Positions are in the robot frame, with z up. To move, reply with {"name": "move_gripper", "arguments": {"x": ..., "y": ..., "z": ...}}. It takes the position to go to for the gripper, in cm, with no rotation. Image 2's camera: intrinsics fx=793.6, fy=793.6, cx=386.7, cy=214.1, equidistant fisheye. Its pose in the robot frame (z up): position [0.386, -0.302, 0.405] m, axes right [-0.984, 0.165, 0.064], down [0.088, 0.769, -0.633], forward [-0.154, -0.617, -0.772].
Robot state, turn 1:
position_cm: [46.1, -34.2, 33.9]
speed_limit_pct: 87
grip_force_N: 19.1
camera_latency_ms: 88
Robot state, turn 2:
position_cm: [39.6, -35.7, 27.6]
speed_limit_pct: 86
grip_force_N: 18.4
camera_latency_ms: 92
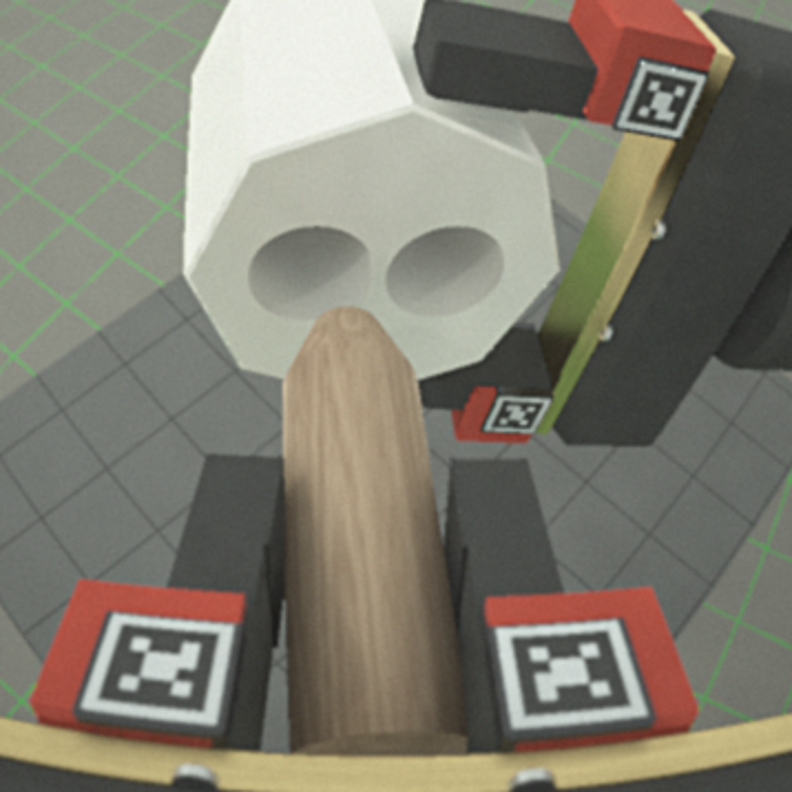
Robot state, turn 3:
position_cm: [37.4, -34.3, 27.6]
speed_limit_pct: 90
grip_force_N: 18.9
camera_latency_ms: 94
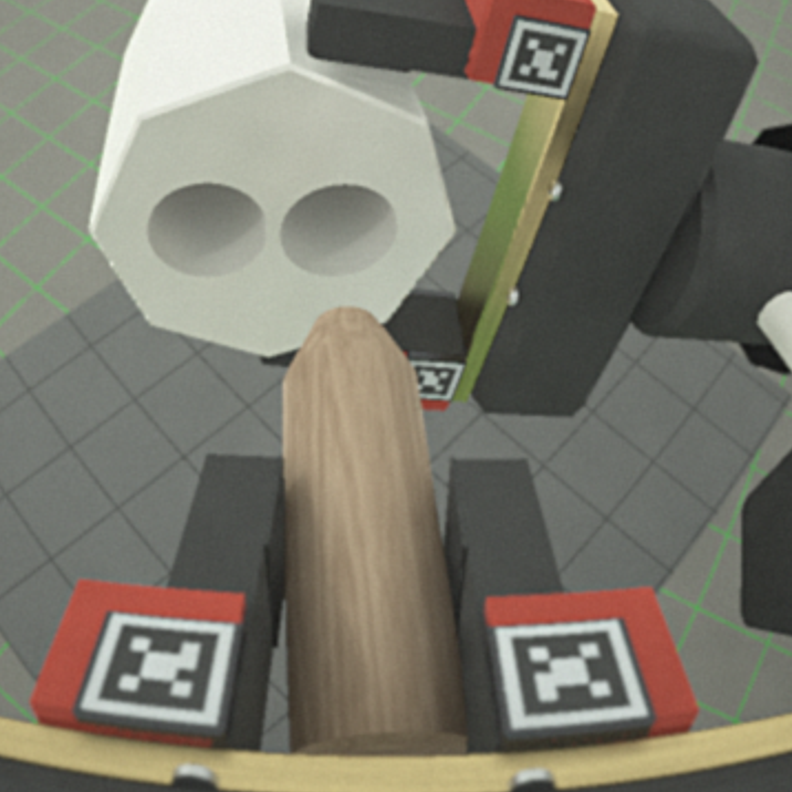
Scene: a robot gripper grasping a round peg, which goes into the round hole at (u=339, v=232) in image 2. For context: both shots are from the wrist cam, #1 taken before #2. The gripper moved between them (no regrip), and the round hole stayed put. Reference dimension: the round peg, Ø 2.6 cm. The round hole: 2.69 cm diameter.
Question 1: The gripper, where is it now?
[37.4, -34.3, 27.6]
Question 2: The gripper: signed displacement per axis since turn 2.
[-2.2, 1.4, 0.0]
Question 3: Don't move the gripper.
{"name": "move_gripper", "arguments": {"x": 37.4, "y": -34.3, "z": 27.6}}
